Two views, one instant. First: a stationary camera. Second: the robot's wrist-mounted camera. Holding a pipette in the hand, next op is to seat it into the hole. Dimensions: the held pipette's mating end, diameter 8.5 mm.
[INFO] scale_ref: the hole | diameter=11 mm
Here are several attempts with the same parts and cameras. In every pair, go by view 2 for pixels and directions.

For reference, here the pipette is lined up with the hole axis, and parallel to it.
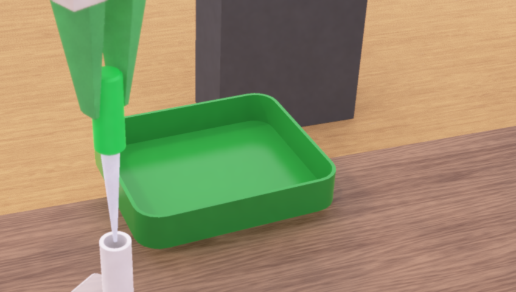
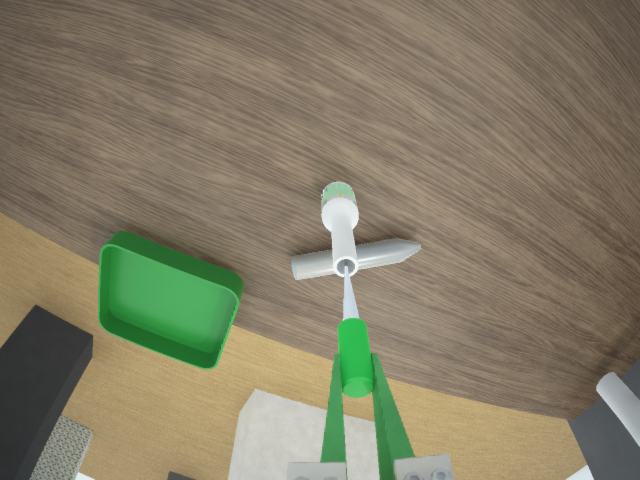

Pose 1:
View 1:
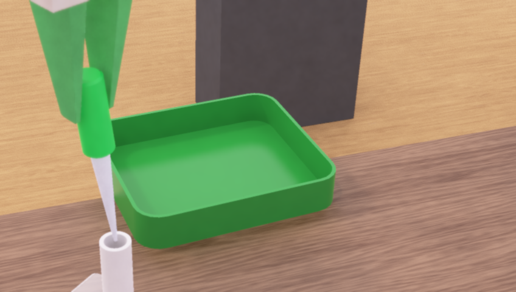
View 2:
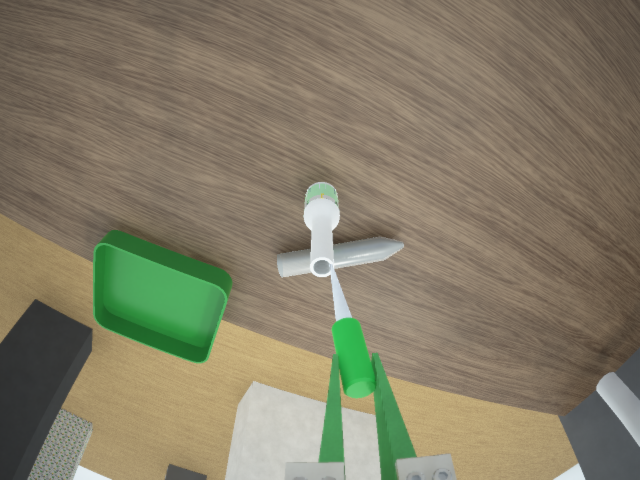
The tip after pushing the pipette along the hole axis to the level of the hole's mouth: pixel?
(330, 257)

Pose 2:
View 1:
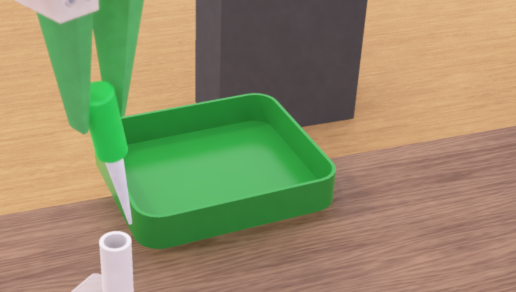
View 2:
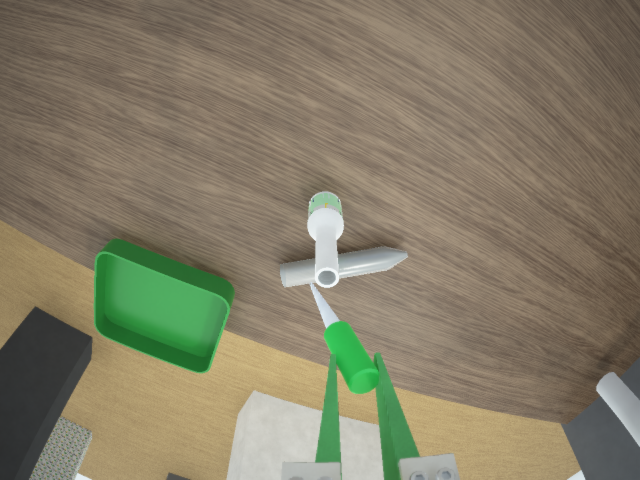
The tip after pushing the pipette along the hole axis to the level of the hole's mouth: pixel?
(311, 278)
